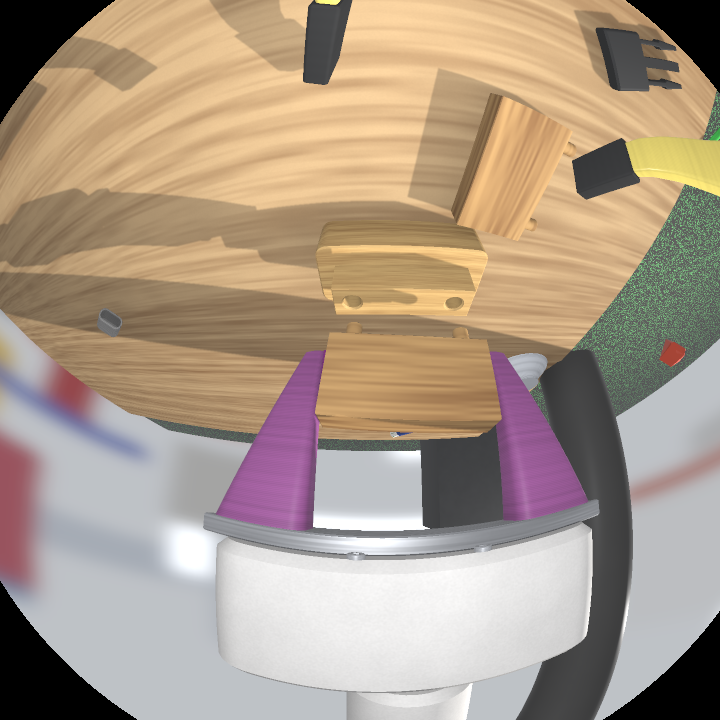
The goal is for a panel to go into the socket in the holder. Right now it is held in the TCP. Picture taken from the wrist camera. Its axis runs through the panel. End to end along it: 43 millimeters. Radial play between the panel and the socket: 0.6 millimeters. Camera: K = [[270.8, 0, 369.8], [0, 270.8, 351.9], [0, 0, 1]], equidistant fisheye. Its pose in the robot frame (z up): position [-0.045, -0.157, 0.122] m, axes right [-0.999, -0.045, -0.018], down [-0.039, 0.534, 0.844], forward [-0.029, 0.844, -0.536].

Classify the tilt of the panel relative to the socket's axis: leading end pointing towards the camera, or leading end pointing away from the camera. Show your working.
If it were straight, the panel would be seen about 53° from end-on
It's seen about 50° from end-on
Its rear end leans 53 - 50 = 3° towards the camera, so its leading end points away from the camera
Answer: away

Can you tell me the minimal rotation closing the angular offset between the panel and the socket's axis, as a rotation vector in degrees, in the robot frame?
[-3, -3, 0]

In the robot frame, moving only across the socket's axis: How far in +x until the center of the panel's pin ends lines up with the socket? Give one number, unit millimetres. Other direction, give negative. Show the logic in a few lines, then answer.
Move right ≈ -0.9 mm, along [-0.98, -0.20, 0.00]
Move away from the camera ≈ -3.7 mm, along [-0.20, 0.98, 0.00]
x: -0.9 × -0.98 + -3.7 × -0.2 = 1.6 mm
Answer: 1.6

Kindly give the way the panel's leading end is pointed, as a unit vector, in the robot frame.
[-0.05, 0.04, -1.00]

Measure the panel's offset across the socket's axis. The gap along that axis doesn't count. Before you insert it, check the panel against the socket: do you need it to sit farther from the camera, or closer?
Closer

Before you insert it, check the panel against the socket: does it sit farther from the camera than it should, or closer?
Farther

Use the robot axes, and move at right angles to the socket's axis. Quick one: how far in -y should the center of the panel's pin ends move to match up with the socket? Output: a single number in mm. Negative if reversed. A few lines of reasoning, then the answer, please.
Move right ≈ -0.9 mm, along [-0.98, -0.20, 0.00]
Move away from the camera ≈ -3.7 mm, along [-0.20, 0.98, 0.00]
y: -0.9 × -0.2 + -3.7 × 0.98 = -3.4 mm
Answer: 3.4

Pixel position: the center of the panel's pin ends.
[408, 328]

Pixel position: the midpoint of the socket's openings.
[404, 302]

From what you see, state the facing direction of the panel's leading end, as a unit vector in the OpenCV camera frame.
[0.07, -0.82, 0.57]

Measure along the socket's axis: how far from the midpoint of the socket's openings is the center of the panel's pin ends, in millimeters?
11.4 mm

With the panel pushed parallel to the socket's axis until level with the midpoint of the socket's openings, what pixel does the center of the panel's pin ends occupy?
[406, 308]

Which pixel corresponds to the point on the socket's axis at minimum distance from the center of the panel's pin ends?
[405, 323]
